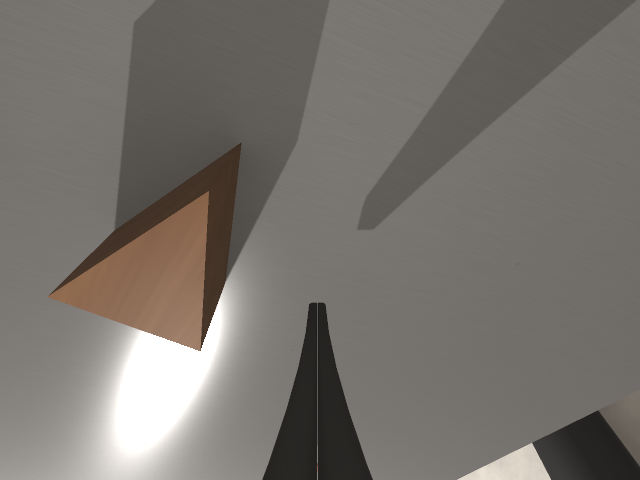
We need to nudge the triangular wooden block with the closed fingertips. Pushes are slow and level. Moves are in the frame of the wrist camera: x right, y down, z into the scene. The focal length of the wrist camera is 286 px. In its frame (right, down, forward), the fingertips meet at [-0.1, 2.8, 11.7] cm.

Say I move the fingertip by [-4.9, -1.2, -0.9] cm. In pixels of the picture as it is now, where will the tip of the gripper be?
[187, 283]

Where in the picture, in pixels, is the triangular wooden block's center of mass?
[174, 254]

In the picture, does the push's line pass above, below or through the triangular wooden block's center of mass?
Below it

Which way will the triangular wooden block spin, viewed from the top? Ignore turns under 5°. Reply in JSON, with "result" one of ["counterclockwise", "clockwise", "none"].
{"result": "clockwise"}
